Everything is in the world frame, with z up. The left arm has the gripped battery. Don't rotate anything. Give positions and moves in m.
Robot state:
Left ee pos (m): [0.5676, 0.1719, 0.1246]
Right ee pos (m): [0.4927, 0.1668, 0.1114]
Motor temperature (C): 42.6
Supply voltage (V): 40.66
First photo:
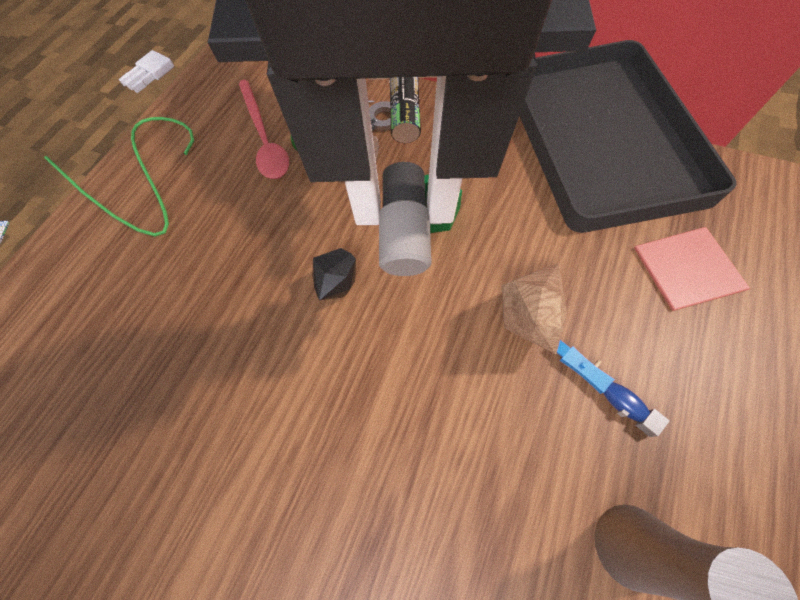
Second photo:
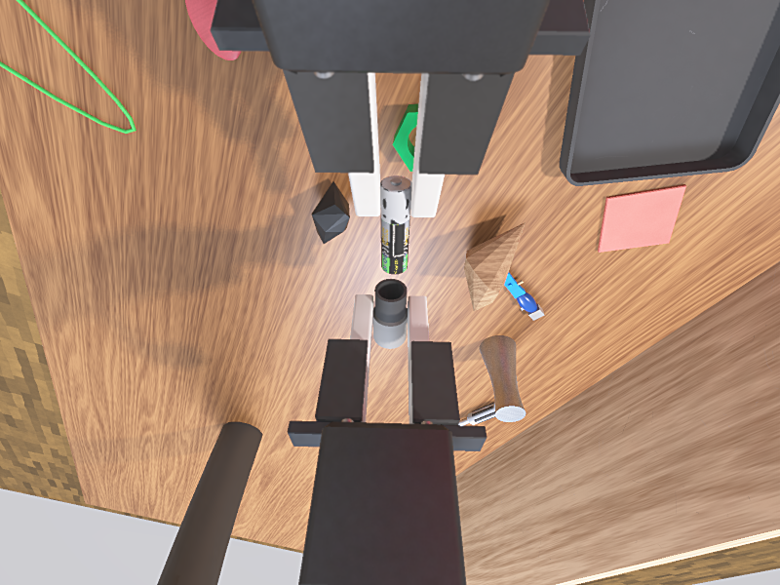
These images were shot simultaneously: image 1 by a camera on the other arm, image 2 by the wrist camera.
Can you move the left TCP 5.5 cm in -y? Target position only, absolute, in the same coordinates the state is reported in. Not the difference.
[0.5676, 0.1169, 0.1246]
